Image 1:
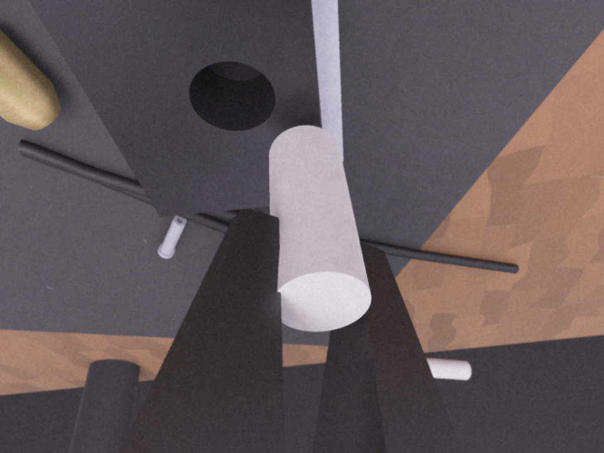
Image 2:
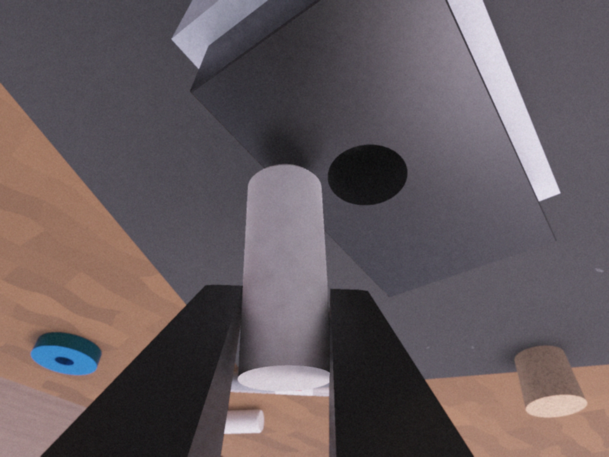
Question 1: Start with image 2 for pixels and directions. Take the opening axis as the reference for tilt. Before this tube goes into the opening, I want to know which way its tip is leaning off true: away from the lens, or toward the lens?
Toward the lens
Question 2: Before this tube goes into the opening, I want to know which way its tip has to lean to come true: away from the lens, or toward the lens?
Away from the lens
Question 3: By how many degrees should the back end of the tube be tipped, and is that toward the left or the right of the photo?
4°, toward the left.
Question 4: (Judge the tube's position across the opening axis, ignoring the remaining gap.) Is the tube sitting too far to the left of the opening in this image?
Yes
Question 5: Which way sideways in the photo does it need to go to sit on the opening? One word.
right
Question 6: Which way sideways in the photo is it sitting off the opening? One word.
left
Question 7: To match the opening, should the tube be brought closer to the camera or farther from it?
Farther
